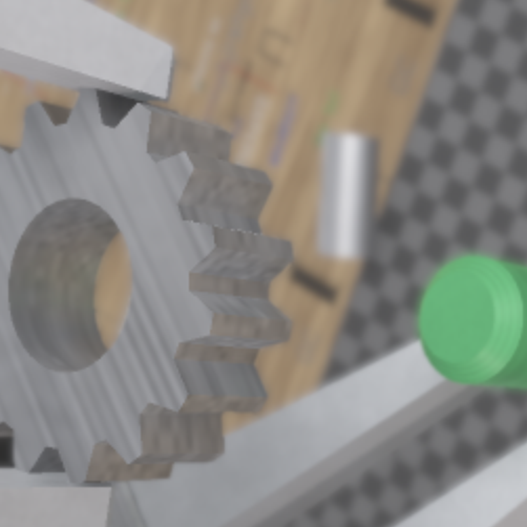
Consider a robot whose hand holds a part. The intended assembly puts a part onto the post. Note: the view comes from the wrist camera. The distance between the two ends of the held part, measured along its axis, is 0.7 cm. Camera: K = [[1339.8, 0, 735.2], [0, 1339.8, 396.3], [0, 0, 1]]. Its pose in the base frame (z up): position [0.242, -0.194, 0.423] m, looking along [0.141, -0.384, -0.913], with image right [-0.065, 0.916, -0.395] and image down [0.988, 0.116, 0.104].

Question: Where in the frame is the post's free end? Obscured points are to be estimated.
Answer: [457, 317]
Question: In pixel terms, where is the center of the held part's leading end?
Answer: [153, 295]
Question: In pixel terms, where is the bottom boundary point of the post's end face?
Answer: [450, 362]
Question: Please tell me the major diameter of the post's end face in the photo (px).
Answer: 91 px
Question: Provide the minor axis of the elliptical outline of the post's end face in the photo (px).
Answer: 73 px
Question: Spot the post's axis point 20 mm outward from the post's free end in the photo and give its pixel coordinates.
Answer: [292, 291]
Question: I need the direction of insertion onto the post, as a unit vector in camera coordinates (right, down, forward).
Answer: [0.44, 0.05, 0.90]
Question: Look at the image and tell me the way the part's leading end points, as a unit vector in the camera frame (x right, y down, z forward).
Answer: [0.42, 0.02, 0.91]
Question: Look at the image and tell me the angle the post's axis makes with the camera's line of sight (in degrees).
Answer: 38°
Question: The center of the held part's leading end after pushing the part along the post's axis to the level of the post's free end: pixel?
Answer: [385, 327]
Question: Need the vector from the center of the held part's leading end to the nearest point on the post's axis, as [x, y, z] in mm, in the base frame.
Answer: [-1.7, 7.9, 0.3]
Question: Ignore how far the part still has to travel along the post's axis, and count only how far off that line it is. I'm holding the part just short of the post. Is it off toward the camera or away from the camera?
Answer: It's off away from the camera.
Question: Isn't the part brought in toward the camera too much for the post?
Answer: No
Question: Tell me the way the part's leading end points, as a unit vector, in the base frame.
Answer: [0.12, 0.03, -0.99]
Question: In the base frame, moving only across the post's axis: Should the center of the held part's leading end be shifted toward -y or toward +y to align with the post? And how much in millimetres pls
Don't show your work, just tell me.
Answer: +y, 7.9 mm
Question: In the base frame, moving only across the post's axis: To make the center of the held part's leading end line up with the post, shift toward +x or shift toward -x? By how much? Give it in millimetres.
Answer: -x, 1.7 mm
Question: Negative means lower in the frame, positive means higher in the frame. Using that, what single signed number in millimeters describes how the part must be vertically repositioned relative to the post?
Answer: +1.8 mm
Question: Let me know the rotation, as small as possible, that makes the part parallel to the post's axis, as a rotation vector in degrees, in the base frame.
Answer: [2, -1, 0]
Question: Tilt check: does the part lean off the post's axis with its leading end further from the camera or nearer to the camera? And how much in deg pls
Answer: Further, 2°
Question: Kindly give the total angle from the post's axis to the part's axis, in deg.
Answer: 2°
